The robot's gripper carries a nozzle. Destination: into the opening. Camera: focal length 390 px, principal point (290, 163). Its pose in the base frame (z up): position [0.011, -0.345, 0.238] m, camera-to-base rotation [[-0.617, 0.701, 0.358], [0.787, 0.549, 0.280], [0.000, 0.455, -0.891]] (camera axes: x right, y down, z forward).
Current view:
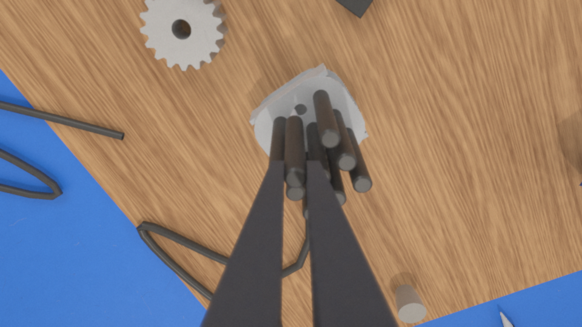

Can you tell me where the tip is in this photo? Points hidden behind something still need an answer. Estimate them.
(294, 110)
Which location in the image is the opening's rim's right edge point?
(307, 109)
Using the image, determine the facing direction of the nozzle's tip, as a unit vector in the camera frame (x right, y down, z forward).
[0.00, -0.45, 0.89]
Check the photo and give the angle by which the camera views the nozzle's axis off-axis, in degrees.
19
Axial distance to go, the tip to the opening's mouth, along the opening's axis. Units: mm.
1.2 mm
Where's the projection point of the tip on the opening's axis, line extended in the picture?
(300, 110)
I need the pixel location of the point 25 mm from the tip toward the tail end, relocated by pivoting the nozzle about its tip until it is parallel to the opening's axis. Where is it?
(294, 126)
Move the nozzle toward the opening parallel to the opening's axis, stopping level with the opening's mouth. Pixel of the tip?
(294, 109)
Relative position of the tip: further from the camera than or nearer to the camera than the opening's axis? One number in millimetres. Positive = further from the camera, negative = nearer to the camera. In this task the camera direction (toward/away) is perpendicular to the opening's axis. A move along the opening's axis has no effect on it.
-0.6
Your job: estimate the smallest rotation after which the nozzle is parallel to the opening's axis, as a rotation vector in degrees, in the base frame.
[0, 0, 0]
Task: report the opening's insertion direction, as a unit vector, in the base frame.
[0.00, 0.00, -1.00]
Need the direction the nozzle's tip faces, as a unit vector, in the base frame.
[0.00, 0.00, -1.00]
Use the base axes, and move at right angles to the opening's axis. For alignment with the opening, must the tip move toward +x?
no
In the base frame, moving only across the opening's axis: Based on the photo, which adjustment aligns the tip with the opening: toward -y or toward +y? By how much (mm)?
3.2 mm +y
